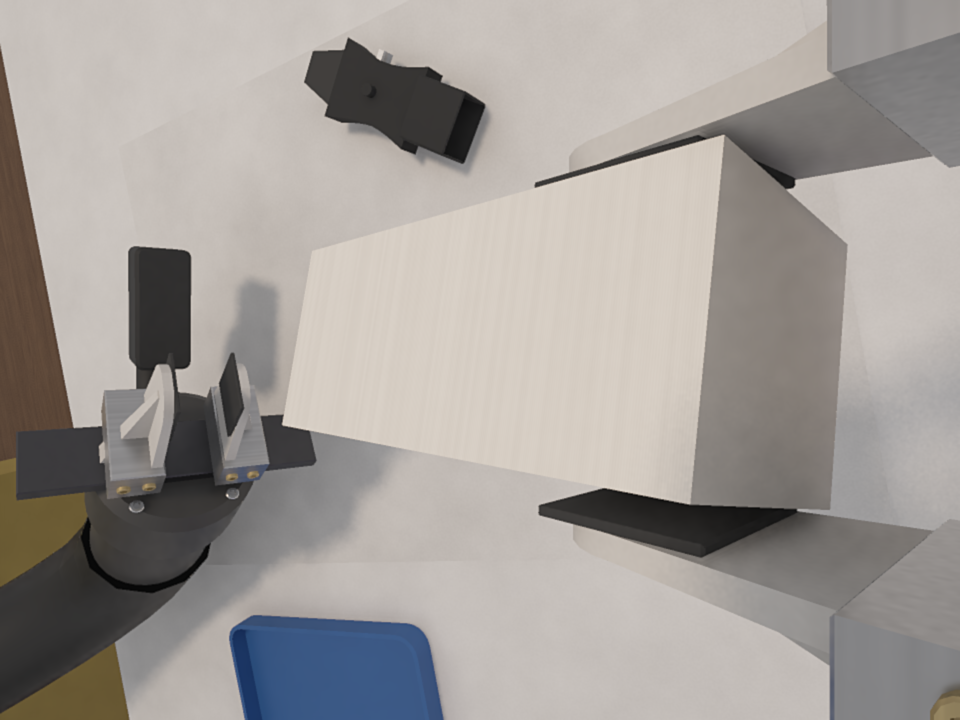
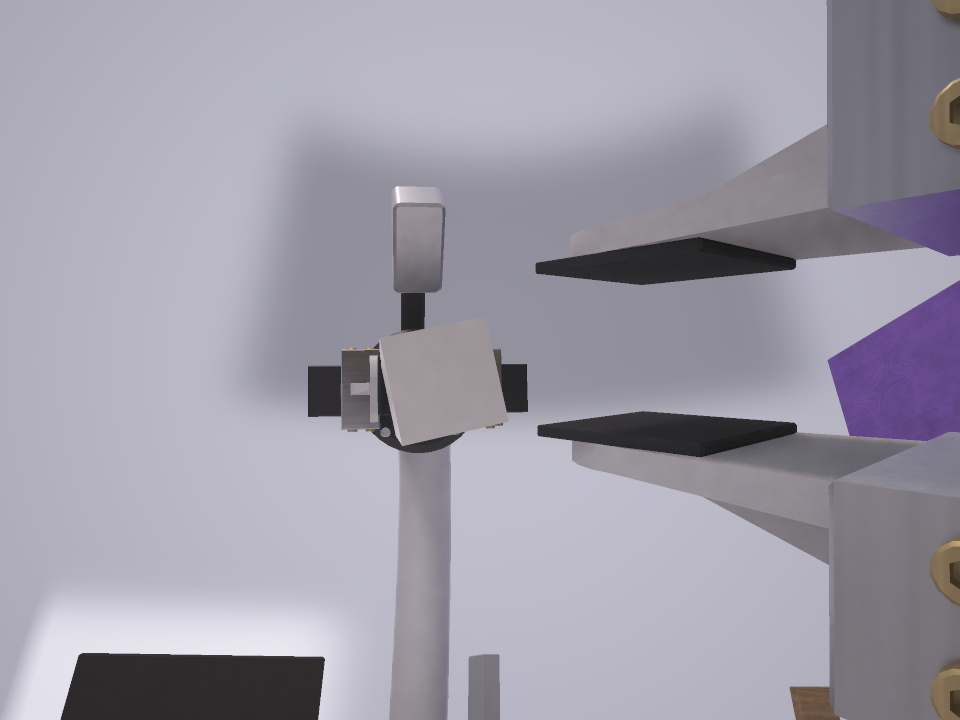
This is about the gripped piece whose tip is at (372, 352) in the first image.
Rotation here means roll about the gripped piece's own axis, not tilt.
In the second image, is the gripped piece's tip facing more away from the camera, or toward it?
Toward
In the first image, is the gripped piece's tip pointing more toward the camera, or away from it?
Away
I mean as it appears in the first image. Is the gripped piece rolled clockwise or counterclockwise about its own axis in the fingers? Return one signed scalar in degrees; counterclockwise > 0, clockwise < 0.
-11.3
